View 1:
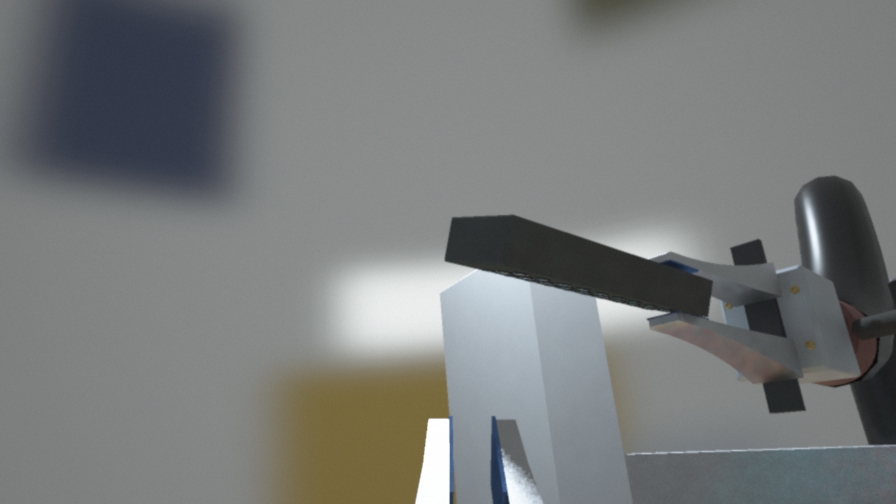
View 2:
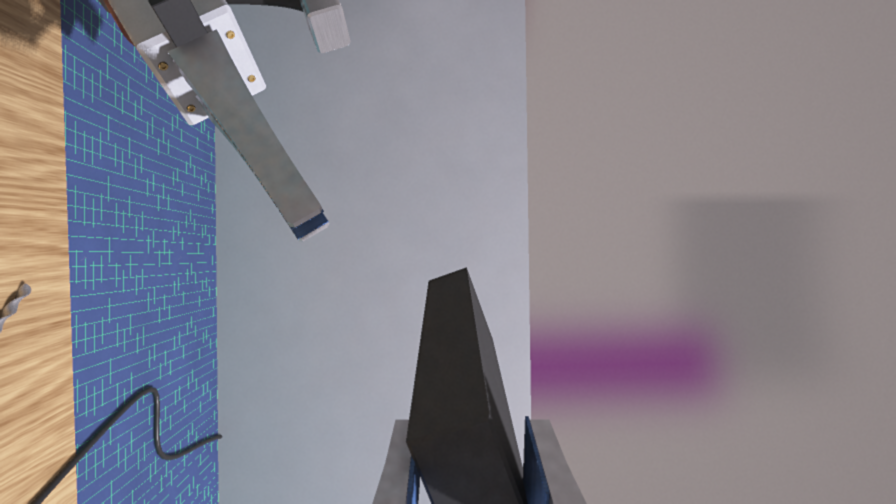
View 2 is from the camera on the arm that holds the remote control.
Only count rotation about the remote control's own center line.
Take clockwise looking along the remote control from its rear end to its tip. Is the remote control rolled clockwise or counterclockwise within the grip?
counterclockwise
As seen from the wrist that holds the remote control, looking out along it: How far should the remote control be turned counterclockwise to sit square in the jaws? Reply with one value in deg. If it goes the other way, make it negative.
-20
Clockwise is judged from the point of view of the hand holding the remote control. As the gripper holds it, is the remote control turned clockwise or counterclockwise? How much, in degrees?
counterclockwise, 20°
